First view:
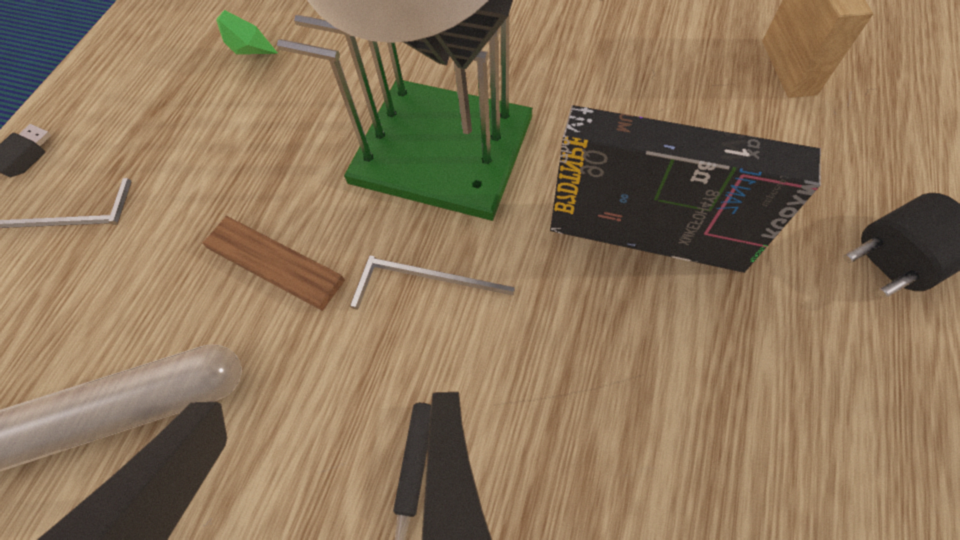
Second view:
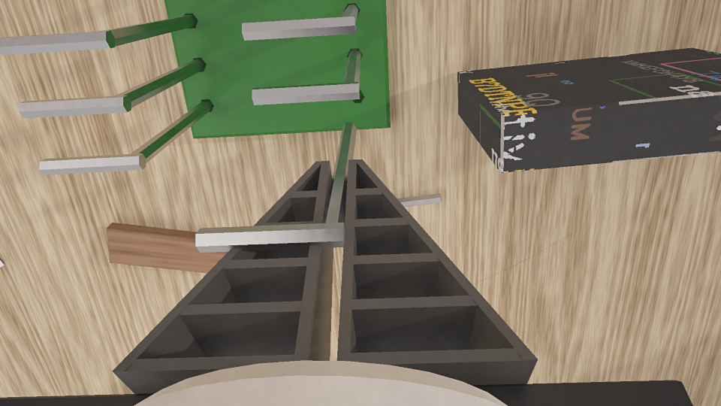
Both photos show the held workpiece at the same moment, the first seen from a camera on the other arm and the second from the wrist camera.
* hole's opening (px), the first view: [476, 183]
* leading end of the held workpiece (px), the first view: [467, 130]
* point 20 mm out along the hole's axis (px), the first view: [474, 157]
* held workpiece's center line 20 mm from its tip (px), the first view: [463, 95]
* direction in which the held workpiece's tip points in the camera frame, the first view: [0.07, 0.45, 0.89]
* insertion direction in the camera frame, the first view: [0.05, 0.45, 0.89]
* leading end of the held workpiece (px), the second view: [349, 128]
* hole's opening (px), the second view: [357, 97]
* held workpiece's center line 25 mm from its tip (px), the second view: [345, 154]
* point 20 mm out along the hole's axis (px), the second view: [356, 109]
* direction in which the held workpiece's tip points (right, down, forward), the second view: [0.02, -0.41, 0.91]
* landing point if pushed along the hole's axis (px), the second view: [352, 100]
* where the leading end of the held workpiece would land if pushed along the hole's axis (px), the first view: [472, 184]

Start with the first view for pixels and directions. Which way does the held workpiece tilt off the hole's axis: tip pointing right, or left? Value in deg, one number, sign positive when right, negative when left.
1

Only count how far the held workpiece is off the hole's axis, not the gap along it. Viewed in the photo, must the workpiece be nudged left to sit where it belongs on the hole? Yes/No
No

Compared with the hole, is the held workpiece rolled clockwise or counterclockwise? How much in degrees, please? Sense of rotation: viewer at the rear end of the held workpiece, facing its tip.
0°

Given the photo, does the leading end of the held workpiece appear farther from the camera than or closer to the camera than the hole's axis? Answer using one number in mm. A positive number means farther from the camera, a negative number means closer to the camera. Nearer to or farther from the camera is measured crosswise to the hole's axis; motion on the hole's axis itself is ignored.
-0.4
